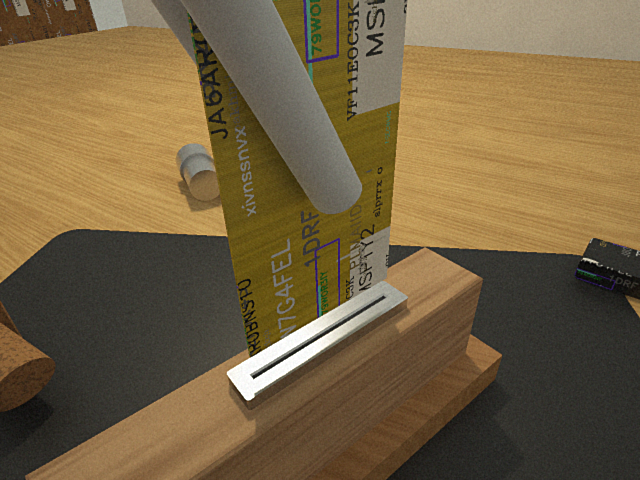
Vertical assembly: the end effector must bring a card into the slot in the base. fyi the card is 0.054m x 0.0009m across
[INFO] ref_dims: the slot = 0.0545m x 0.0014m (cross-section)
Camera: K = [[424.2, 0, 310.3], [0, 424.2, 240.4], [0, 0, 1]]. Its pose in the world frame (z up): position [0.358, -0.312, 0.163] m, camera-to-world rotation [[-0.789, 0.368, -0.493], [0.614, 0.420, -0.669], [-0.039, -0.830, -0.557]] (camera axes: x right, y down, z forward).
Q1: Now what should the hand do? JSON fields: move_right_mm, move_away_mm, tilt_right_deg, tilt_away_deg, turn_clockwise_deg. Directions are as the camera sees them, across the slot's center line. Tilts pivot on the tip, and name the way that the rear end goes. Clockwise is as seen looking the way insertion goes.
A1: {"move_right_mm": 0.1, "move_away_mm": 0.1, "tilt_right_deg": 0, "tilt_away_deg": 0, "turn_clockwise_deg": 0}
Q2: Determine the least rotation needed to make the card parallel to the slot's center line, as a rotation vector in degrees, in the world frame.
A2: [0, 0, 0]
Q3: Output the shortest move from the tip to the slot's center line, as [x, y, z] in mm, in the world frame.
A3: [-0.1, 0.0, 0.0]
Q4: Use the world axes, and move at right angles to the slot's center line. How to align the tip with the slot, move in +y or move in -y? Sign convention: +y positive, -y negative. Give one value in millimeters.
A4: 0.0
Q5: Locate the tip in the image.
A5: [324, 313]
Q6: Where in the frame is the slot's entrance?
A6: [325, 331]
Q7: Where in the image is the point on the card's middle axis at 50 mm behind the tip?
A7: [319, 164]
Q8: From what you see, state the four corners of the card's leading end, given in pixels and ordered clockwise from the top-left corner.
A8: [253, 354], [381, 279], [383, 280], [255, 356]
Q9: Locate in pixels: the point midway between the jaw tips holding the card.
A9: [319, 186]
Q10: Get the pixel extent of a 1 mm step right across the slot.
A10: 3.1
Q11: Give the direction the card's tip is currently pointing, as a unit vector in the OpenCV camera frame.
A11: [0.04, 0.83, 0.56]
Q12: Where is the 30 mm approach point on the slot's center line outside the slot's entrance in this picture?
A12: [323, 256]
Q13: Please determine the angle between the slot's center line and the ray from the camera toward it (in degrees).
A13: 44.0°
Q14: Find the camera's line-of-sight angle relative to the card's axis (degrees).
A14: 46.3°
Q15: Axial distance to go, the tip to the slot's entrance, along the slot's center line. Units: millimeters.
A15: 7.9 mm
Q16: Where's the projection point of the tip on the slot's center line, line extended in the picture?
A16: [324, 313]
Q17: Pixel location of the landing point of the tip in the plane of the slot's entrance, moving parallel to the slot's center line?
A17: [325, 331]
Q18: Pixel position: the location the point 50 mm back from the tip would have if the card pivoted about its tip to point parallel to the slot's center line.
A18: [320, 164]
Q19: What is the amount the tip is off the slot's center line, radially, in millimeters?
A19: 0.1 mm
